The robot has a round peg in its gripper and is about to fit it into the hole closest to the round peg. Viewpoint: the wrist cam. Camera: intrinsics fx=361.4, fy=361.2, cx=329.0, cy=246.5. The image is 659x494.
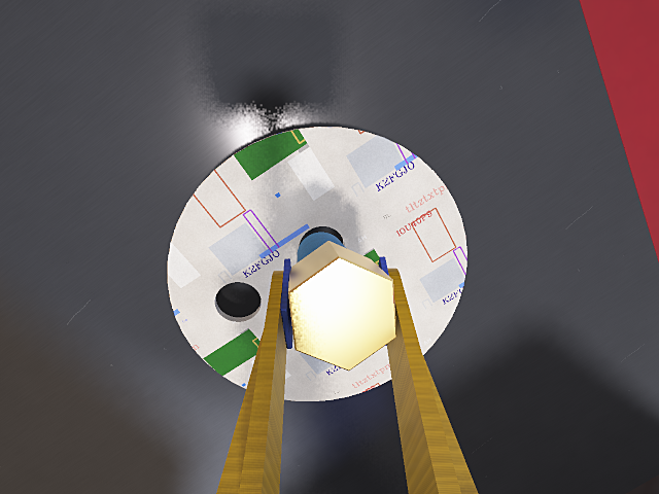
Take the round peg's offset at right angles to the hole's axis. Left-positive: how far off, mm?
1.8 mm
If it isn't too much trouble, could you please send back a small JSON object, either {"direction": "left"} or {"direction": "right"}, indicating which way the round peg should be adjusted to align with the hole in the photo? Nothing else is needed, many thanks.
{"direction": "right"}
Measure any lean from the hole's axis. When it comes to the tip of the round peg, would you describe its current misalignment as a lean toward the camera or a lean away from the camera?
Away
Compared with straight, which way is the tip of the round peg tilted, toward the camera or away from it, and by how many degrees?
Away from the camera, 12°
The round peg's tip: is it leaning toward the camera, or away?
away
